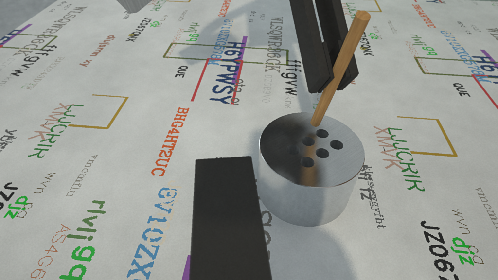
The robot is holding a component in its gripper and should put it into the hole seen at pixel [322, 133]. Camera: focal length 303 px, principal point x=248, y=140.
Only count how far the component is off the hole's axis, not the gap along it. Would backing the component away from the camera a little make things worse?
Yes

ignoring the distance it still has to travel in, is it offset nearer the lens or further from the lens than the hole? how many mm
further from the lens, 2 mm

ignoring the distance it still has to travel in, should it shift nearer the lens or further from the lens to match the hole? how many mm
nearer the lens, 2 mm

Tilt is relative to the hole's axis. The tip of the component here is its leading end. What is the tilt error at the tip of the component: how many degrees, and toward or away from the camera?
13° away from the camera

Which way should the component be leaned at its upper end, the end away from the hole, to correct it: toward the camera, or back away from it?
Back away from it

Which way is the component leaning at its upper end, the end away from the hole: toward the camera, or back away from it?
Toward the camera

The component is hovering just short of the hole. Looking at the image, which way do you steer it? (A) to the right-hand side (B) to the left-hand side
A

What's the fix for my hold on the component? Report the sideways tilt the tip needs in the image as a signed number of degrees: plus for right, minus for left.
7°
